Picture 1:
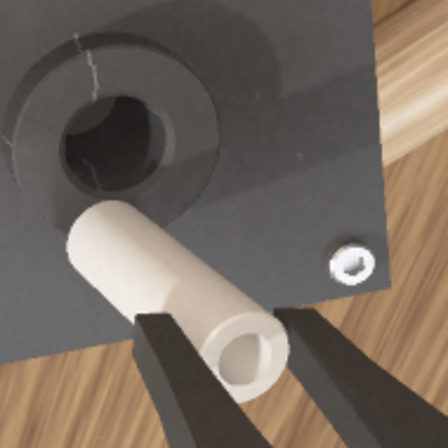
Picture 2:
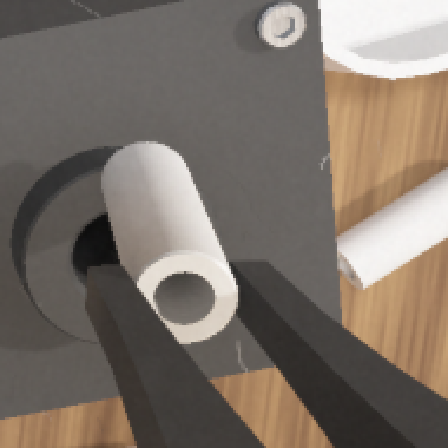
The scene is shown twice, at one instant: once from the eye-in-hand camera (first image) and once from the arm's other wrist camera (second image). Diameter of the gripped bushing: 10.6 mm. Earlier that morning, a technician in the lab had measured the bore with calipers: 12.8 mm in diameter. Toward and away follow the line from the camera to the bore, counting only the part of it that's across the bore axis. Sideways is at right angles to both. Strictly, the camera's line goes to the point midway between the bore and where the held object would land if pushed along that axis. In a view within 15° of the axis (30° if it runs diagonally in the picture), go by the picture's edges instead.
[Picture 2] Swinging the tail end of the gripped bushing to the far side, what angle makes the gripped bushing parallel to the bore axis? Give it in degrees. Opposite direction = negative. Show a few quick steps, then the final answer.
If it were straight, the gripped bushing would be seen about 29° from end-on
It's seen about 23° from end-on
Its tail end leans 29 - 23 = 6° to the near side, so its leading end points to the far side
So: +6
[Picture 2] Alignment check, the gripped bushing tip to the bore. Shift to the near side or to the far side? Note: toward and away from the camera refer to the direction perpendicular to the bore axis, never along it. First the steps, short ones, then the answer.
Picture 2: leading end at (145,181), bore at (122,257)
Picture 1: leading end at (106,239), bore at (117,146)
Let g be the gap along the axis, d the offset away from picture 2's camera, and s the offset to the right in picture 2
s ≈ 8.0 mm
In picture 2 it looks -6.3 mm out along the axis: 0.52 g + 0.85 d - 0.04 s = -6.3
In picture 1 it looks 8.4 mm out along the axis: 0.42 g - 0.91 d - 0.03 s = 8.4
Solving: g = 2.3 mm, d = -8.4 mm
So: Far side
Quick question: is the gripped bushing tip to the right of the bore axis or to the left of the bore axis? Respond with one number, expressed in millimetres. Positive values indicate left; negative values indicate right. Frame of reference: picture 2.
-8.0
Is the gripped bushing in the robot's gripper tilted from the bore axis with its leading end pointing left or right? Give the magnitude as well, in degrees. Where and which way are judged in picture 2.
9 degrees right
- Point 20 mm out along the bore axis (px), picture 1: (166,206)
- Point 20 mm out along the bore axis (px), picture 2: (176,334)
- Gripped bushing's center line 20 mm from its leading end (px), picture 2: (168,250)
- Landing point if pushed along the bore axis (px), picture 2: (139,174)
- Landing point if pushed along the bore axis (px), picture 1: (101,232)
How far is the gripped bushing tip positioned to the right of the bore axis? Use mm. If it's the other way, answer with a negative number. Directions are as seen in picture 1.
-1.0
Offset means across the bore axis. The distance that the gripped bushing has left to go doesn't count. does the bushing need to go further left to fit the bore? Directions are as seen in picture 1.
no
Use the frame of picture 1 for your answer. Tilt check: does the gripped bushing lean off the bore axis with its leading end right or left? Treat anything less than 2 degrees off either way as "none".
Left
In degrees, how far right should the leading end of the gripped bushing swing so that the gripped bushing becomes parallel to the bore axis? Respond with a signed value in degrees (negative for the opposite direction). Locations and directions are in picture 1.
+11
